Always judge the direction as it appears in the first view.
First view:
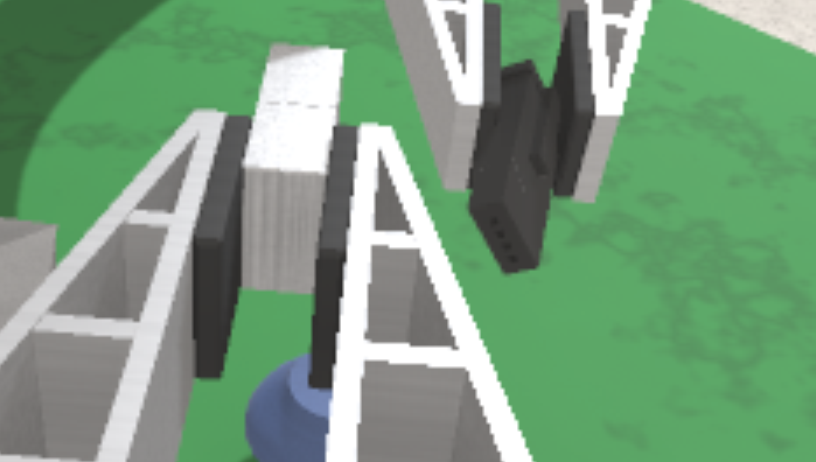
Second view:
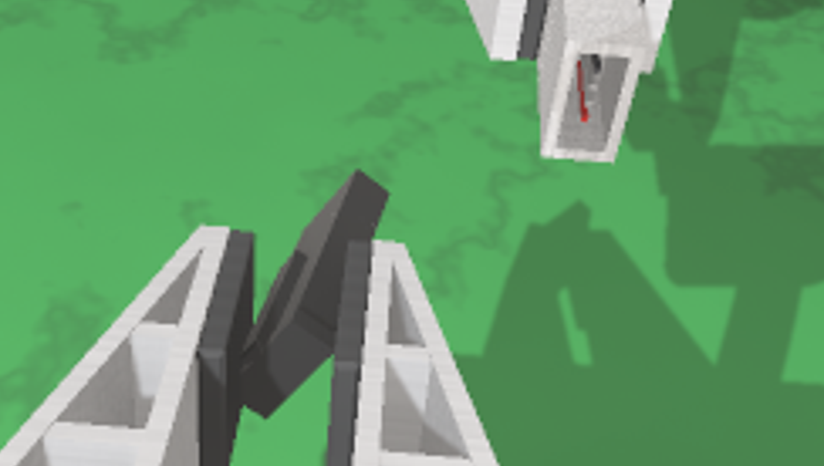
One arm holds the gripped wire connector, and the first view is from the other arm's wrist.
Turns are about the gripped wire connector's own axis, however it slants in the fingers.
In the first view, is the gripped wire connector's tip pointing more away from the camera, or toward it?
Toward
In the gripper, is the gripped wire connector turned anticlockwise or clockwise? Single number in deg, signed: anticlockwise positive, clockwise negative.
31
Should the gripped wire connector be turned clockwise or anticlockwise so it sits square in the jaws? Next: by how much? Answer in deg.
31° clockwise
